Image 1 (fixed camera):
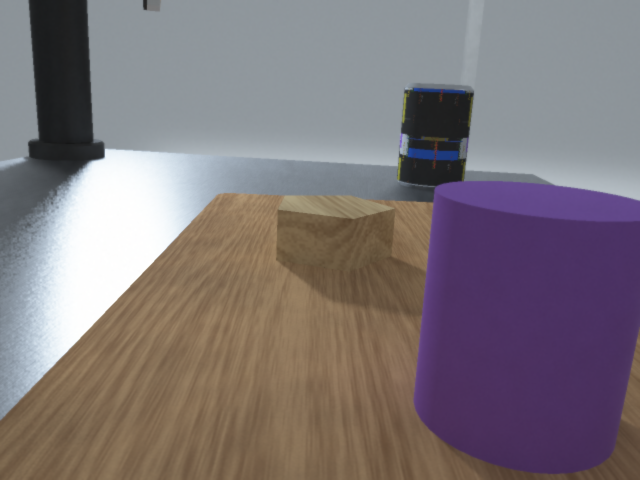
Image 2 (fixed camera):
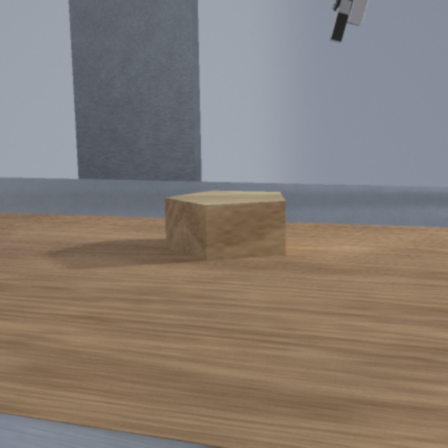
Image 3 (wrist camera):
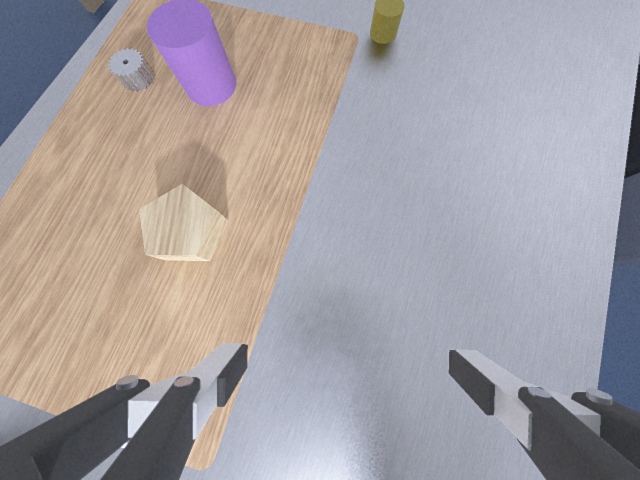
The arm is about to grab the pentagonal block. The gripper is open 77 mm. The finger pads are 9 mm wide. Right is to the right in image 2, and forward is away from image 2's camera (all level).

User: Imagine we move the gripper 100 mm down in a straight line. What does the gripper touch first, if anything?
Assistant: Nothing
